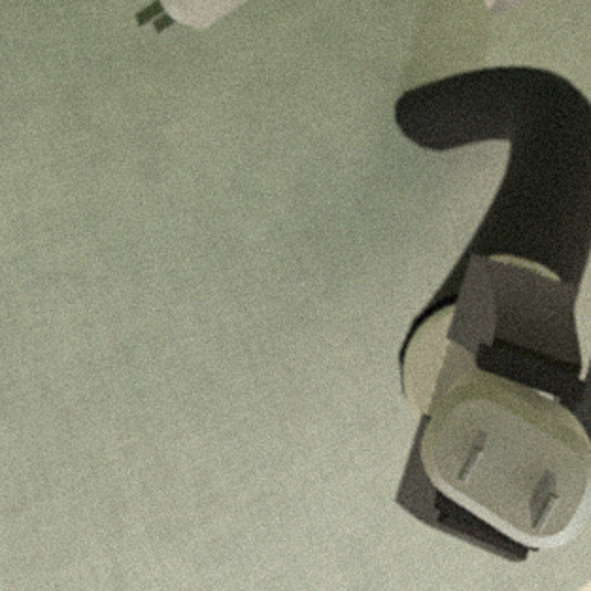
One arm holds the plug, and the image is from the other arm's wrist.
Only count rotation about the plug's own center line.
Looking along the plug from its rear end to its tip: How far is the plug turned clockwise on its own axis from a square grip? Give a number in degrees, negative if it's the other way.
-10
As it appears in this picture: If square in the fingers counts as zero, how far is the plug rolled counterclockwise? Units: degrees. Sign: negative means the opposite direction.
-10
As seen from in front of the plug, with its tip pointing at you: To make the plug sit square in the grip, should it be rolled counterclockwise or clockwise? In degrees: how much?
Counterclockwise, 10 deg
